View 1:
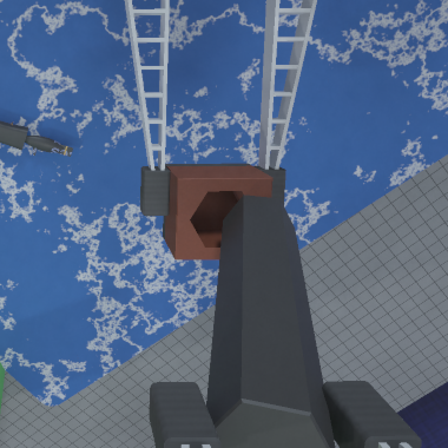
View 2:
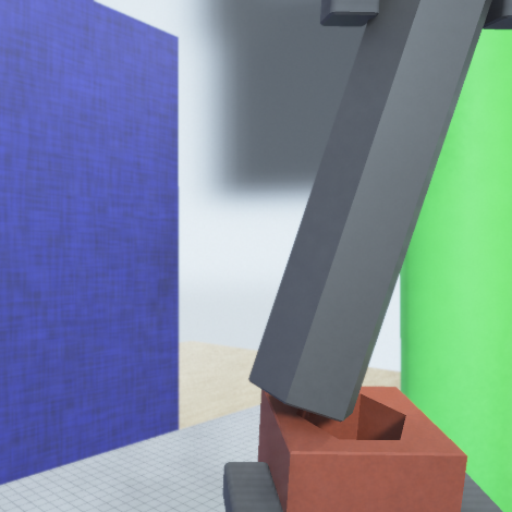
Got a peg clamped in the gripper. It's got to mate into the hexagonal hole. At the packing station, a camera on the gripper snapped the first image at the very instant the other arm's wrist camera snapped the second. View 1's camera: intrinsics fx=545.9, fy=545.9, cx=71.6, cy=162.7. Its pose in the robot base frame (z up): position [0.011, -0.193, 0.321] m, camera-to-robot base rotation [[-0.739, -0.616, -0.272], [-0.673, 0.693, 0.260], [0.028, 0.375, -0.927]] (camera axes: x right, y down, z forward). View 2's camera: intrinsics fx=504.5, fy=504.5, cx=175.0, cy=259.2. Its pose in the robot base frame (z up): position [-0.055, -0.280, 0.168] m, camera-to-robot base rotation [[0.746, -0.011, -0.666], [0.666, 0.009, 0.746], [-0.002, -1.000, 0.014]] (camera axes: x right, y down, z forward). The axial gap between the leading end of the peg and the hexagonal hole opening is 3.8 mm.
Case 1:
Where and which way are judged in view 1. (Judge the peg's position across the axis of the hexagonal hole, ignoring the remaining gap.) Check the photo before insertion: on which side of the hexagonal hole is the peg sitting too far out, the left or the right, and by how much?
The right, 12.4 mm

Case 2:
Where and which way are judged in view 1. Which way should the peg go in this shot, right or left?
It should go left.

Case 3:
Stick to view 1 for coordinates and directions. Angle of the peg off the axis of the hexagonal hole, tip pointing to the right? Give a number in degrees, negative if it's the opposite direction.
17.2

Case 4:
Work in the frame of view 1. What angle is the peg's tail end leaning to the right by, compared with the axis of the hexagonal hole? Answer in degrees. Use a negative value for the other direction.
-17.2

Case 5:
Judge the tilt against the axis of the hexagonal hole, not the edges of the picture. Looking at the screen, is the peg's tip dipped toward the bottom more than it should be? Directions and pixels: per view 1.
No

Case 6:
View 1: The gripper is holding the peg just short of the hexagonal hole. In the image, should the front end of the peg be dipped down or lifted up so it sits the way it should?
down
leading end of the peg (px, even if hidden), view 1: (258, 223)
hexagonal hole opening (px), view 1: (223, 219)
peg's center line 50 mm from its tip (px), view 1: (261, 293)
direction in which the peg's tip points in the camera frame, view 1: [0.29, -0.33, 0.90]
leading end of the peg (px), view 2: (299, 398)
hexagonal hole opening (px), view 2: (351, 414)
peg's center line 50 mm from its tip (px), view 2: (367, 198)
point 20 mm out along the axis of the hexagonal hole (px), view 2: (357, 334)
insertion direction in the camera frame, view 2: [-0.02, 0.98, 0.18]
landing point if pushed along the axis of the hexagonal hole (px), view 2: (298, 413)
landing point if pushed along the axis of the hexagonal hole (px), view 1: (255, 220)
